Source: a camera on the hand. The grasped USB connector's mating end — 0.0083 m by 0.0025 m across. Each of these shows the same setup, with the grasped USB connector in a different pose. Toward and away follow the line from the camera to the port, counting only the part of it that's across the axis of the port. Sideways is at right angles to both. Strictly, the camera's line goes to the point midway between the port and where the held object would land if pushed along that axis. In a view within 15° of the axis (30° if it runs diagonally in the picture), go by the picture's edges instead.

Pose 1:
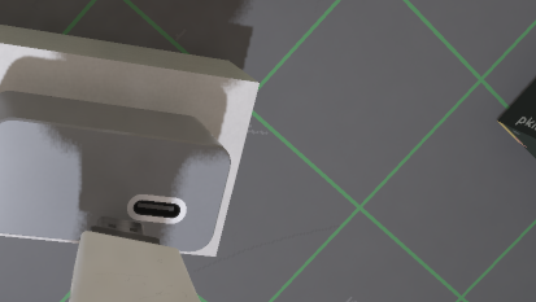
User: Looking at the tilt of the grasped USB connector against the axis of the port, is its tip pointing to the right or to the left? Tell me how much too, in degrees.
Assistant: right, 8°
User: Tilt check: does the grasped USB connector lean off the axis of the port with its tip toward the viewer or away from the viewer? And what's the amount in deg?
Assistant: away, 5°
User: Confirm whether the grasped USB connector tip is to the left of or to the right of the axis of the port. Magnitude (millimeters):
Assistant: left, 6.9 mm
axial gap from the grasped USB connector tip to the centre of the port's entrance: 1.6 mm

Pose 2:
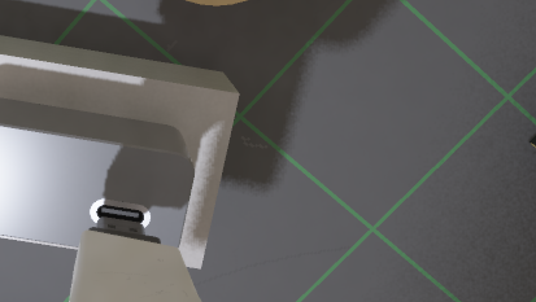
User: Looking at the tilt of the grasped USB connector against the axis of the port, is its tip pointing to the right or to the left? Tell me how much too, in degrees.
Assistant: 0°
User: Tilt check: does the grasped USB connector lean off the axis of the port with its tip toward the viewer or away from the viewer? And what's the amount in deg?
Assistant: 0°
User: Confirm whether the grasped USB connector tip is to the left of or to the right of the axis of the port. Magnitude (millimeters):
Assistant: left, 0.1 mm
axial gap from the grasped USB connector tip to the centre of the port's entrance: 4.2 mm

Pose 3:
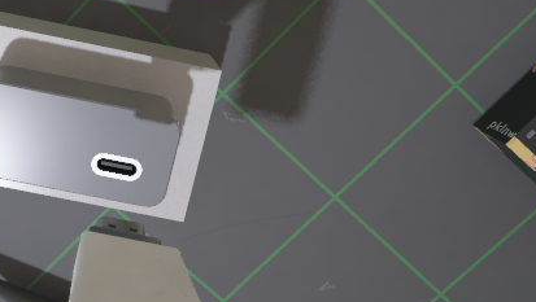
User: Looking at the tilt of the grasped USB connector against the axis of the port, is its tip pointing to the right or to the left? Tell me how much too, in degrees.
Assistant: 0°
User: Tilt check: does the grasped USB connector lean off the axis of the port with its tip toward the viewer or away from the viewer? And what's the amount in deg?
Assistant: 0°
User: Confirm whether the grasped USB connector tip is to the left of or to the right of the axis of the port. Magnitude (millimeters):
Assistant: 0.0 mm
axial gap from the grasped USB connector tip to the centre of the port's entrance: 26.0 mm

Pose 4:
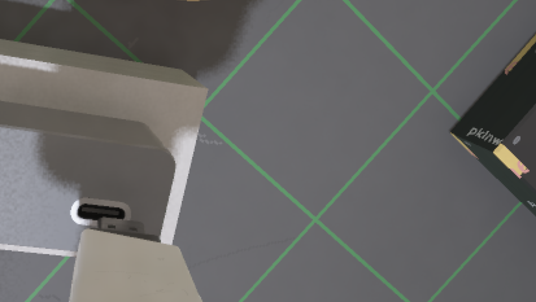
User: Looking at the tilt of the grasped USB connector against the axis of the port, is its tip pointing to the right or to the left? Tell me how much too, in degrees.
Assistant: right, 10°
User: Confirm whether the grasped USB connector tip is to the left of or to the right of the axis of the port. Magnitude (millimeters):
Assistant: right, 2.2 mm
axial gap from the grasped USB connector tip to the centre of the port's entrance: 1.9 mm

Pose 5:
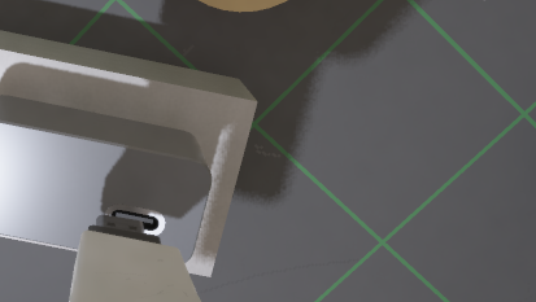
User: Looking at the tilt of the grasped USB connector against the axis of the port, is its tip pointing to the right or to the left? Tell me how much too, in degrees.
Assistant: 0°
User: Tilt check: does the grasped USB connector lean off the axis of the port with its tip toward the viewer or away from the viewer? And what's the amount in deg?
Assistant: toward, 1°
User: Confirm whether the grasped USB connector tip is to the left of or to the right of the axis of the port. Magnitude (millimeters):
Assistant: left, 2.6 mm
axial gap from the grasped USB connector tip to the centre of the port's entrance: 2.5 mm

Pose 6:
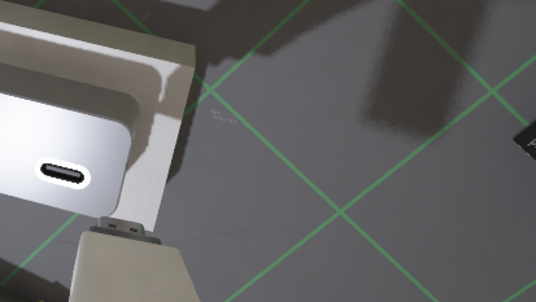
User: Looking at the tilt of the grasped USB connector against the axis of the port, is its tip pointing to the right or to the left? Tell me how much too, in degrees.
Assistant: left, 7°
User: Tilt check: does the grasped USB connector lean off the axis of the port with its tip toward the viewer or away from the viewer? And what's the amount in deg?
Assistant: away, 6°
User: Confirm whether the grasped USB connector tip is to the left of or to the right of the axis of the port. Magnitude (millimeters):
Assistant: right, 12.8 mm
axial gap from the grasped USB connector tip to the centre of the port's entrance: 11.0 mm

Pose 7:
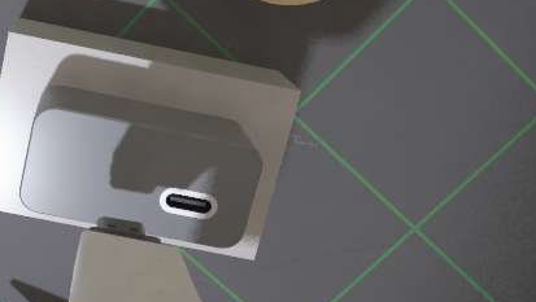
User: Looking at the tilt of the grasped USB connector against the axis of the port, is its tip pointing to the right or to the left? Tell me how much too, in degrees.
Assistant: 0°
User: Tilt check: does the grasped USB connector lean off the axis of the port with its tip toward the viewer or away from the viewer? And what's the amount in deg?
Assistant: 0°
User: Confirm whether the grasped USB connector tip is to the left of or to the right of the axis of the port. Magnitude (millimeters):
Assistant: left, 12.6 mm
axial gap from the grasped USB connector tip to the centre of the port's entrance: 8.5 mm

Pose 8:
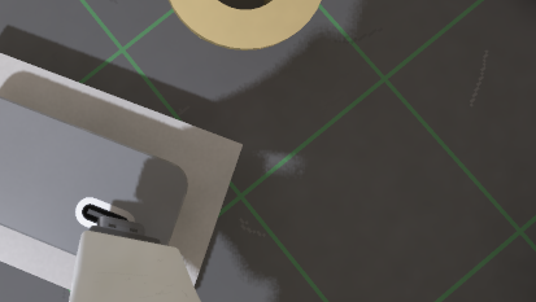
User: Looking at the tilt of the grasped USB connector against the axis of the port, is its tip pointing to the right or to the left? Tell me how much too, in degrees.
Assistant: left, 2°
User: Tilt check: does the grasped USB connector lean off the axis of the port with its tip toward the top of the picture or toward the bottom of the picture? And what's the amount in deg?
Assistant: up, 22°
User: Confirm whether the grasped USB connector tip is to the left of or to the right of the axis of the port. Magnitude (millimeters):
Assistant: right, 2.6 mm
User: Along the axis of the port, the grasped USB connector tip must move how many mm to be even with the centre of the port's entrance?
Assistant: Hard to tell from nearly end-on: about 0 to 11 mm. A side view would help.
